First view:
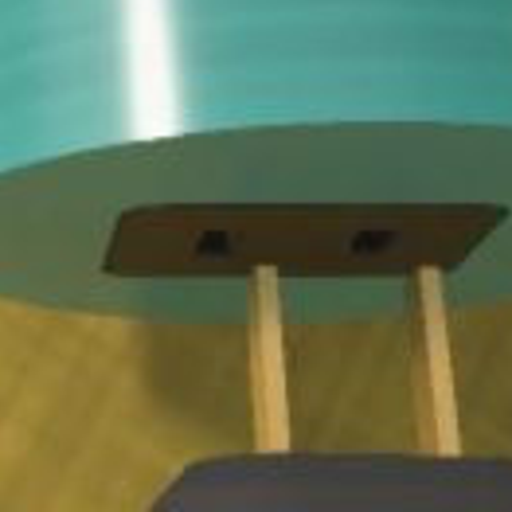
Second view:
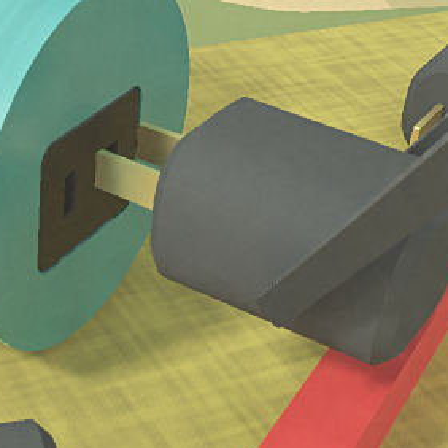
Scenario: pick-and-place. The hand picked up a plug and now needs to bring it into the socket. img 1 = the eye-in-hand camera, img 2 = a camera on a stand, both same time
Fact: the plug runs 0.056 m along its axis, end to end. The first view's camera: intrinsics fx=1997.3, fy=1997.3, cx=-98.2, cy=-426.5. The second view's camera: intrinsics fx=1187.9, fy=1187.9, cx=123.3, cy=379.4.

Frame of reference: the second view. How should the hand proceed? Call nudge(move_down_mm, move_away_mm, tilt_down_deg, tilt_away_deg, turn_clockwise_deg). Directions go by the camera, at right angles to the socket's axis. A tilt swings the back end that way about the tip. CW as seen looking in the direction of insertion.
nudge(5.7, 1.0, -1, 1, 0)
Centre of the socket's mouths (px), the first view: (295, 242)
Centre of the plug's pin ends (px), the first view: (339, 271)
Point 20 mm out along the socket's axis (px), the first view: (322, 507)
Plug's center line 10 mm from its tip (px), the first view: (352, 405)
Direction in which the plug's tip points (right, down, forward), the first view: [0.02, -0.85, 0.53]
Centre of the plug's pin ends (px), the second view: (117, 152)
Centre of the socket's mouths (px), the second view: (90, 179)
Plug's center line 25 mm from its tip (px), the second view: (249, 203)
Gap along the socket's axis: 3 mm
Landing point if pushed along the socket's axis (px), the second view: (100, 146)
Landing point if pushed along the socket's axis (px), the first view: (334, 226)
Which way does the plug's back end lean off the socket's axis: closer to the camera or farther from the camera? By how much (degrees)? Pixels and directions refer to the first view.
0°
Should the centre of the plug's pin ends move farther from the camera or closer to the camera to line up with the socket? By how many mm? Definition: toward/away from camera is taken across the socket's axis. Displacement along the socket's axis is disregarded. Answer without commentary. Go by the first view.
5 mm farther
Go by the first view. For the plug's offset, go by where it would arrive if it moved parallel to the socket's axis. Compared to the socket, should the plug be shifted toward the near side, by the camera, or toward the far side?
Toward the far side, 5 mm.
